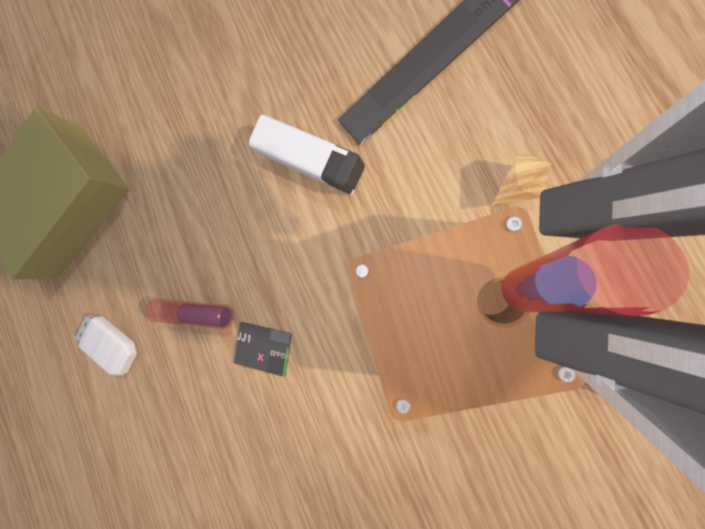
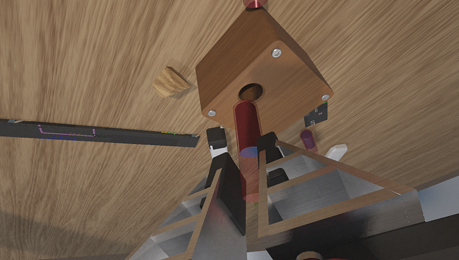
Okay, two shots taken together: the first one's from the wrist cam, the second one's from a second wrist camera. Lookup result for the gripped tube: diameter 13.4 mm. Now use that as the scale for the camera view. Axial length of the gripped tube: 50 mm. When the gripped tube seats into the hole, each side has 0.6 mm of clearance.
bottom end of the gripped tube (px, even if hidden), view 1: [524, 289]
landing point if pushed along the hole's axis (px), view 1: [515, 287]
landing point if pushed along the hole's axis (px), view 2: [241, 94]
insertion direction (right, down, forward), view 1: [0.24, 0.02, 0.97]
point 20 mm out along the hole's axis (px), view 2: [260, 120]
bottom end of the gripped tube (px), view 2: [244, 106]
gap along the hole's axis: 10 mm
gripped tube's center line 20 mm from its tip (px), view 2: [249, 137]
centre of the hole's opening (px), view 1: [503, 302]
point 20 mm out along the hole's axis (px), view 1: [521, 310]
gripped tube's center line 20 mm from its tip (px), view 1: [550, 284]
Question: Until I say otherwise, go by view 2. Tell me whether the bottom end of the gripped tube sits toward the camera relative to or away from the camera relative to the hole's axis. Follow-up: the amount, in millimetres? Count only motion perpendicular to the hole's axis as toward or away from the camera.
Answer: toward, 2 mm
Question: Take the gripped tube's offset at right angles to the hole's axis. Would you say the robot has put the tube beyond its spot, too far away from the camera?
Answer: No
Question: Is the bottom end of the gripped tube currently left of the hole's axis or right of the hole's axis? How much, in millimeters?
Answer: left, 6 mm
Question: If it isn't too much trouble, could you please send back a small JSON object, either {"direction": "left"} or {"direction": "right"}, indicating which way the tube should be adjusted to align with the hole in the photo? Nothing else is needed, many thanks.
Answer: {"direction": "right"}
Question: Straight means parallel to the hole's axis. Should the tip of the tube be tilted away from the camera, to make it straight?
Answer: Yes
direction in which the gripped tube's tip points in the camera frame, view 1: [0.24, 0.14, 0.96]
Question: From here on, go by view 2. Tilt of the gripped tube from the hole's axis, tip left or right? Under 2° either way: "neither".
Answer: right
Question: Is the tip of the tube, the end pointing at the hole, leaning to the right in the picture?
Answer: Yes
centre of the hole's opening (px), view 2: [251, 94]
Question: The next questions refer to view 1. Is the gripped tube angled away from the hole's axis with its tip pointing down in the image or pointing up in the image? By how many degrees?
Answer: down, 7°
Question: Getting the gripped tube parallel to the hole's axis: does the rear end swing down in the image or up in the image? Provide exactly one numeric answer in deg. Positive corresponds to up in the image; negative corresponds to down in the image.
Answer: -7
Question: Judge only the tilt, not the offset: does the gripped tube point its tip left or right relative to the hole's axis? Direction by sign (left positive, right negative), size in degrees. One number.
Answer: 0
